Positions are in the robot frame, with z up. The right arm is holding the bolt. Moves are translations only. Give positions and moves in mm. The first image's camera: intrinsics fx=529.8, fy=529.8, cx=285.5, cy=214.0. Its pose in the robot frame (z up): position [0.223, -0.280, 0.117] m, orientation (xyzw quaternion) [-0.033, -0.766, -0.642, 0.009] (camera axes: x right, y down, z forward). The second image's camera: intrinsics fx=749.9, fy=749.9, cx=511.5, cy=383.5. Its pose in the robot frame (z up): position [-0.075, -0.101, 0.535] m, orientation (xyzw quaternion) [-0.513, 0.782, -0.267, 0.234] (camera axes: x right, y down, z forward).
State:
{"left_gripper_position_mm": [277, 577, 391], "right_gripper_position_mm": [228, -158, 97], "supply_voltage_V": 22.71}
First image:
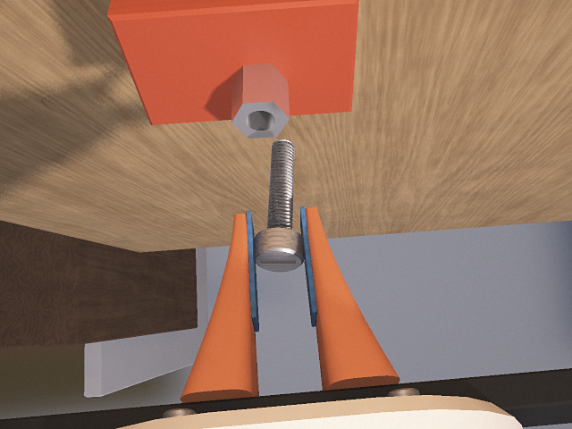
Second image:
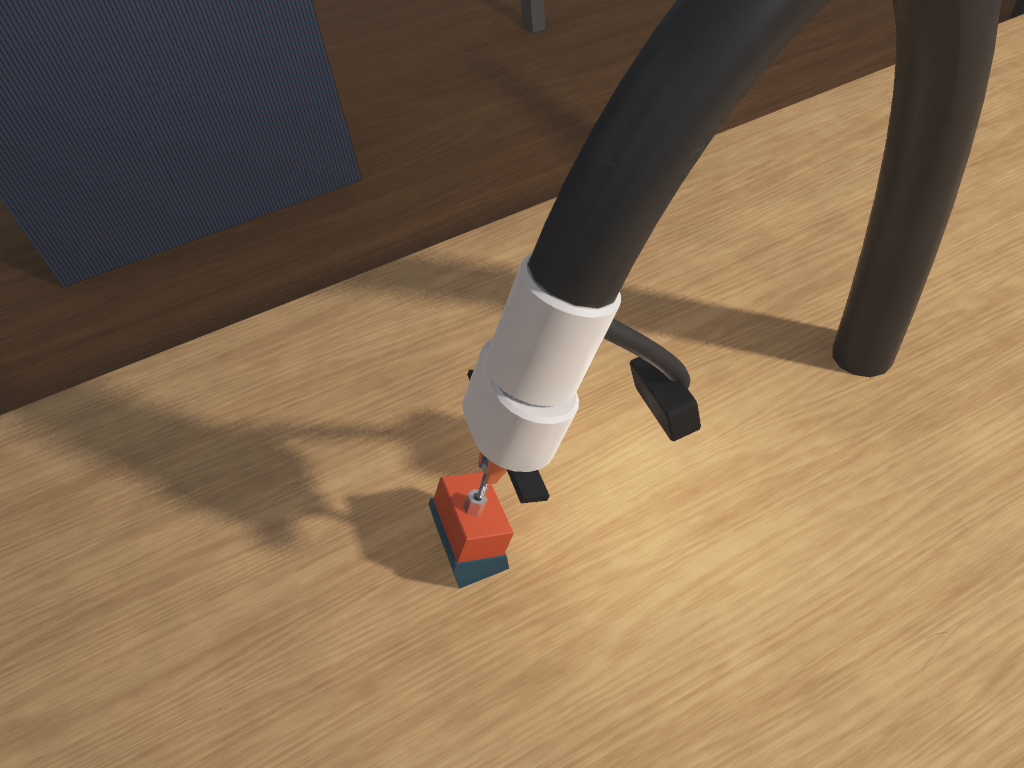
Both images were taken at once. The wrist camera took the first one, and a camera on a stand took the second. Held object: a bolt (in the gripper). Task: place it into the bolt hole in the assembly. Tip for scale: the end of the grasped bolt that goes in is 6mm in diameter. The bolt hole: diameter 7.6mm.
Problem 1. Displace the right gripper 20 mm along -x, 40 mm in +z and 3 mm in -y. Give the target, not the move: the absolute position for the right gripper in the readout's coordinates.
[208, -161, 137]

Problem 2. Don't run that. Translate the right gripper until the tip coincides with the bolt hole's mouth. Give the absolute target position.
[234, -156, 89]
